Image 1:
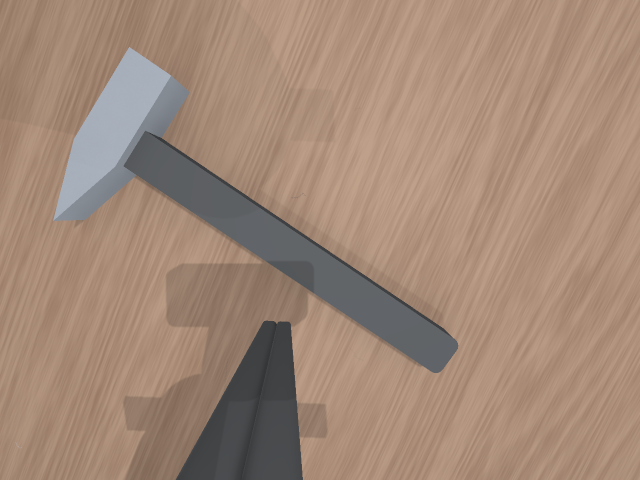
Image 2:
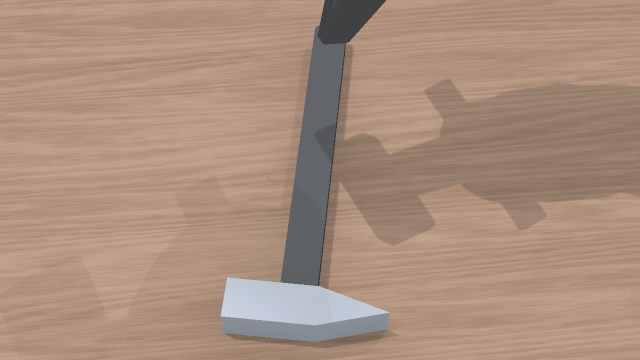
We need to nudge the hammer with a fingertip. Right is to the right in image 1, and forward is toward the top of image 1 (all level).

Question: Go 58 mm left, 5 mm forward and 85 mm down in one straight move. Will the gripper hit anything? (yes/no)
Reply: no
